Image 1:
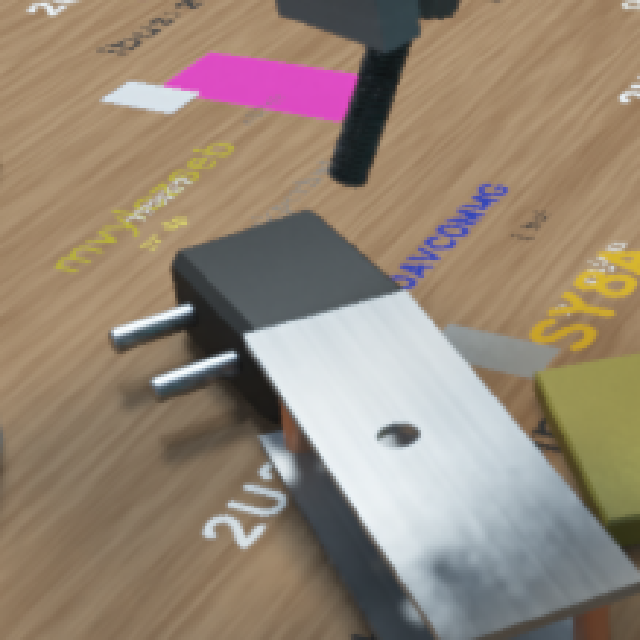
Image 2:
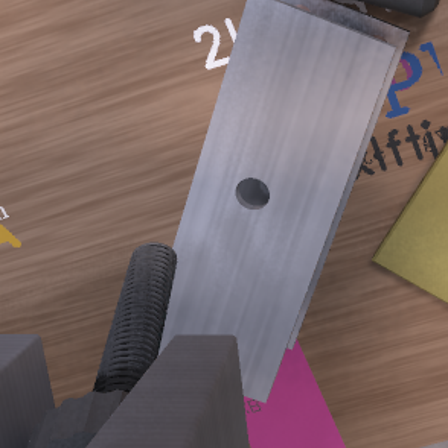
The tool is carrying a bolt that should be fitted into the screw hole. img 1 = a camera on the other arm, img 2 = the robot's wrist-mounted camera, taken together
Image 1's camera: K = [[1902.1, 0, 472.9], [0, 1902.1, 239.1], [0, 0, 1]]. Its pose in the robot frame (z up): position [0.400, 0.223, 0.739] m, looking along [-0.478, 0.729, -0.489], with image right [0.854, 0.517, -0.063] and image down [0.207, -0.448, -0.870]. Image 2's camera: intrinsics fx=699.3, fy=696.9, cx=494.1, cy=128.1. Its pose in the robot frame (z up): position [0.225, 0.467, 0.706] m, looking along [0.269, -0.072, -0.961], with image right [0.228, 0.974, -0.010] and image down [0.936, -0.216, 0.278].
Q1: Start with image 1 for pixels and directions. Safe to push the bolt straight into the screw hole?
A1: No. Swing the bolt's tail end 21 deg to the left and 2 deg away from the viewer, pivoting on its tip. Move the bolt 3 mm to the right and 5 mm toward the viewer. Then slide it straight in.
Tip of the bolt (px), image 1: [347, 177]
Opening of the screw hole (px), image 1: [398, 435]
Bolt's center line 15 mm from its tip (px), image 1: [376, 83]
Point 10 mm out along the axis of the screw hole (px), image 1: [392, 378]
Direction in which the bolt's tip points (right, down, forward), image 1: [-0.30, 0.83, 0.47]
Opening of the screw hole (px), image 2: [252, 194]
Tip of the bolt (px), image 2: [154, 257]
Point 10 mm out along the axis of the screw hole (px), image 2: [233, 214]
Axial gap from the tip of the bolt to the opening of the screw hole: 40 mm
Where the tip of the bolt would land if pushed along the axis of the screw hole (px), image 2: [253, 163]
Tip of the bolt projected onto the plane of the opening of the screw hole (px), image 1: [372, 416]
